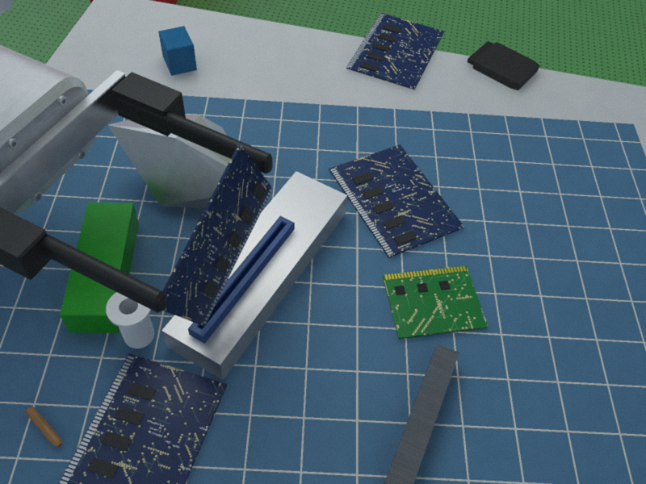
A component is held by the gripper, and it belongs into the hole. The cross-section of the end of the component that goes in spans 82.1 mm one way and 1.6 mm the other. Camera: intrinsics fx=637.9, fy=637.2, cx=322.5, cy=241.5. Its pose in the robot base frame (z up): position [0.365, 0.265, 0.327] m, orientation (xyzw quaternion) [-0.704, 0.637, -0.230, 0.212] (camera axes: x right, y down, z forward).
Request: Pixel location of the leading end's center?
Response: [238, 255]

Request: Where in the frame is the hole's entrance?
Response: [244, 271]

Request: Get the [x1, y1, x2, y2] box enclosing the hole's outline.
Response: [199, 223, 284, 326]

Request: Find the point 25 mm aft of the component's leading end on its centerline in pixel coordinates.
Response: [222, 243]

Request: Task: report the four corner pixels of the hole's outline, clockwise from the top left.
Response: [281, 223], [284, 225], [203, 326], [199, 324]

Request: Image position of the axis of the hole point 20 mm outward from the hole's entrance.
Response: [242, 251]

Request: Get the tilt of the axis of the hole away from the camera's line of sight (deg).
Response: 34

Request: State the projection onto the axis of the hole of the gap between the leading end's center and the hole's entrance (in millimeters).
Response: 20.8

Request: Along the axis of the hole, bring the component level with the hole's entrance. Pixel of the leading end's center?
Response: [240, 277]

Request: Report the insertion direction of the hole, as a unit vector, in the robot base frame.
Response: [0.00, 0.00, -1.00]

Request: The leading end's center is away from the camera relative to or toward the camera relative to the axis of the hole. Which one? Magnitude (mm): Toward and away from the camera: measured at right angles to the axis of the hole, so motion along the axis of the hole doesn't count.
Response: 3.2 mm toward

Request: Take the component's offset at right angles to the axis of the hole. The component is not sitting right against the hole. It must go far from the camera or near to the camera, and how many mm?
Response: Far from the camera, by 3.2 mm.

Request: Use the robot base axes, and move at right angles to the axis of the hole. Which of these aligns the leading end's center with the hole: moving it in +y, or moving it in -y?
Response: -y

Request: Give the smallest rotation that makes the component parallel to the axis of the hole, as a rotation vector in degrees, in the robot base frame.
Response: [12, 22, 0]

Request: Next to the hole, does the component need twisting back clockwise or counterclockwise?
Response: clockwise

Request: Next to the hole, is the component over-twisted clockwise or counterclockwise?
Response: counterclockwise

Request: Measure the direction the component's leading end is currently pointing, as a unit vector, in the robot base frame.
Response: [0.37, -0.20, -0.91]

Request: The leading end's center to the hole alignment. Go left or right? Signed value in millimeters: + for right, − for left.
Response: 2.6

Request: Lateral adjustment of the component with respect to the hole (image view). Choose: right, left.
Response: Right

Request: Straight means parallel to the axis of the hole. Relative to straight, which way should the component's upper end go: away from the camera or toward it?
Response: Its upper end should go away from the camera.

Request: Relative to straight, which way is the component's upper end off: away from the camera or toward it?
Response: Its upper end is off toward the camera.
